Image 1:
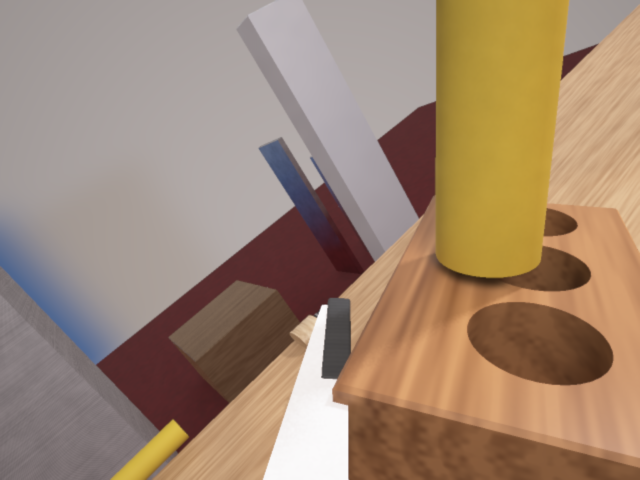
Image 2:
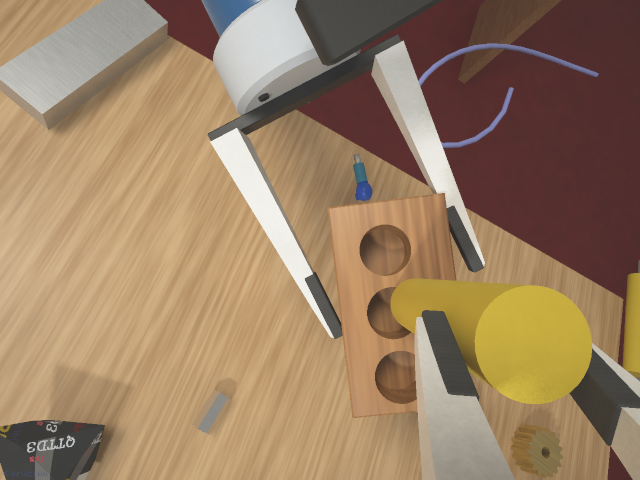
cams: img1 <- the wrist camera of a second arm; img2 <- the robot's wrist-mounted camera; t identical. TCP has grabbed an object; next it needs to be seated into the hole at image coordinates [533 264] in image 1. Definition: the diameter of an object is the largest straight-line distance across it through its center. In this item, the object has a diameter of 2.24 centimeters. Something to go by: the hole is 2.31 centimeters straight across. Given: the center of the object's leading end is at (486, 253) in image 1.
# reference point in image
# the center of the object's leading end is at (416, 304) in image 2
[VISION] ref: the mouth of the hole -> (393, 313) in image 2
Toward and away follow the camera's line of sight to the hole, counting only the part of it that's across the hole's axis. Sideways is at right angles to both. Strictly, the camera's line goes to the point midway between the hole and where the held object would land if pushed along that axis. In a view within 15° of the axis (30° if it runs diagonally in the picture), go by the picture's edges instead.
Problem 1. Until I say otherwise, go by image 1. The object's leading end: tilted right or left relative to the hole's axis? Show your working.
Leading end at (486, 253)
30 mm back along its center line: (493, 118)
If it were straight, that would be at (502, 118)
The difference has a component of 9.2 px left
At about 5.37 px/mm, that's 9.2 / 5.37 = 1.7 mm
Its rear end leans asin(1.7 / 30) = 3° that way, so its leading end points right
=> Right
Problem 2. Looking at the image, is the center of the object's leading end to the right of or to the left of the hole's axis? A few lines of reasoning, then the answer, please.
Leading end at (486, 253), hole at (533, 264)
Gap along the axis ≈ 2.9 mm
Pushed straight in, it lands at (485, 265)
Its miss has a component of 47.4 px left
Scale that way ≈ 4.74 px/mm
Offset = 47.4 / 4.74 = 10.0 mm
=> Left
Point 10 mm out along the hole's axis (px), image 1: (540, 224)
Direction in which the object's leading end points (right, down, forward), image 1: [0.10, 0.91, 0.41]
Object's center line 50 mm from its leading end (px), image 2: (448, 315)
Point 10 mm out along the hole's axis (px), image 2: (395, 315)
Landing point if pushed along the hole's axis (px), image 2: (415, 303)
